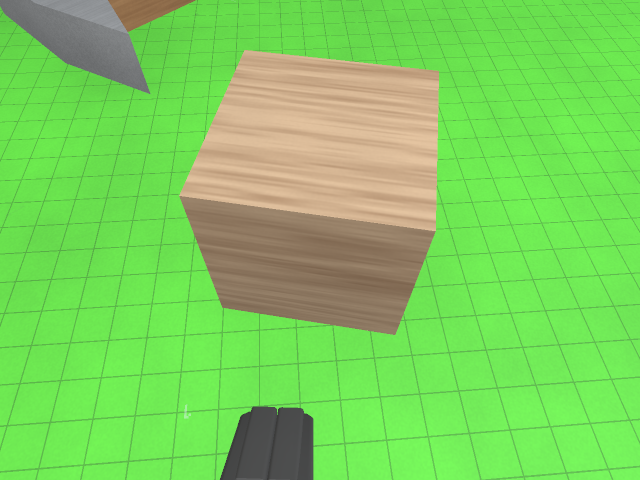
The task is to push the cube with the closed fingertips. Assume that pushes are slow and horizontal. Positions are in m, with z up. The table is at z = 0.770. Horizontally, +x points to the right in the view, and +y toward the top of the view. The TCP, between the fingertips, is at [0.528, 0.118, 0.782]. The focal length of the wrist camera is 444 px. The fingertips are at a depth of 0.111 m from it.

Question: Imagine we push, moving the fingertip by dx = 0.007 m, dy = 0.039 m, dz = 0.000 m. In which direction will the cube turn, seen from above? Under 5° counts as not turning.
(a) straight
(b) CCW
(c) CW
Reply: a

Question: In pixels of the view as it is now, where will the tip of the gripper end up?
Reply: [308, 280]

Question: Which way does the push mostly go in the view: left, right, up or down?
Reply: up

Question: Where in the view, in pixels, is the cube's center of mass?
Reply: [322, 197]

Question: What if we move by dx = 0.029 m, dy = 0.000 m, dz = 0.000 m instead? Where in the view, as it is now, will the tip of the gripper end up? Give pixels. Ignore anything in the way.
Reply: [391, 418]

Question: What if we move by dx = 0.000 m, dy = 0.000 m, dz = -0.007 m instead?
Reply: [279, 424]
